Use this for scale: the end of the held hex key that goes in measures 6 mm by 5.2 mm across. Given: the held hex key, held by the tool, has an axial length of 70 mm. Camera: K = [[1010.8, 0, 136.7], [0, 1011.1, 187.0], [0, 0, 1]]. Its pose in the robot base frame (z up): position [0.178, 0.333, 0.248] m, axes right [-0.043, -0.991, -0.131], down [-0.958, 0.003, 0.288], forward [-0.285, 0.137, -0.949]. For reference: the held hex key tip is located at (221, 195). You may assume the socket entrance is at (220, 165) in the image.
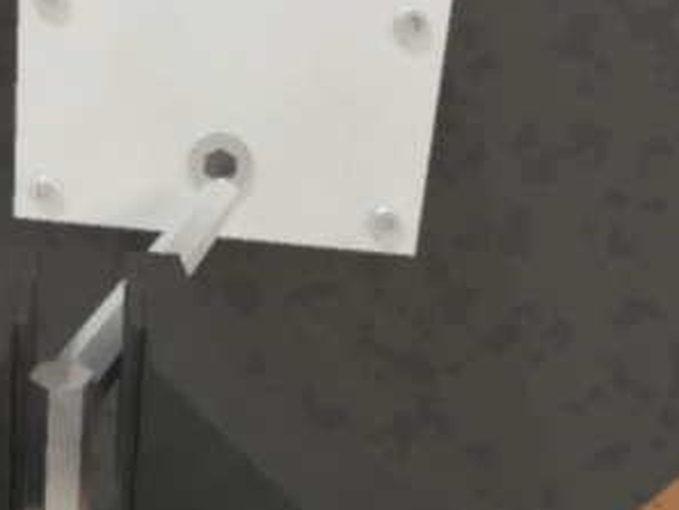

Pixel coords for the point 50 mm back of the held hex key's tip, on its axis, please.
(118, 329)

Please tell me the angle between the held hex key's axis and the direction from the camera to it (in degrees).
21 degrees

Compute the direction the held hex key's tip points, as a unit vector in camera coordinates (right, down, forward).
[0.30, -0.28, 0.91]

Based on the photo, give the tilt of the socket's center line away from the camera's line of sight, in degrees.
16 degrees

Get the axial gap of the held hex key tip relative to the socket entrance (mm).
16 mm

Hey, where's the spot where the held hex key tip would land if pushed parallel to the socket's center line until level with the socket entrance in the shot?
(226, 166)

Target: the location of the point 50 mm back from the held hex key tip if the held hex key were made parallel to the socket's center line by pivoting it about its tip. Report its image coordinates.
(196, 336)

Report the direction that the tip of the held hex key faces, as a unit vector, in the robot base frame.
[-0.01, -0.17, -0.99]

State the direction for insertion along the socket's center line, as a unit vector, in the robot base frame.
[0.00, 0.00, -1.00]

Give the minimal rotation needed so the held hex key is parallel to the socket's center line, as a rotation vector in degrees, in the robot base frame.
[10, 0, 0]

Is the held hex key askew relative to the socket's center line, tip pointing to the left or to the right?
right

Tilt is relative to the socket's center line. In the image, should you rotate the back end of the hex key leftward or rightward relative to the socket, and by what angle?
Rightward, 10°
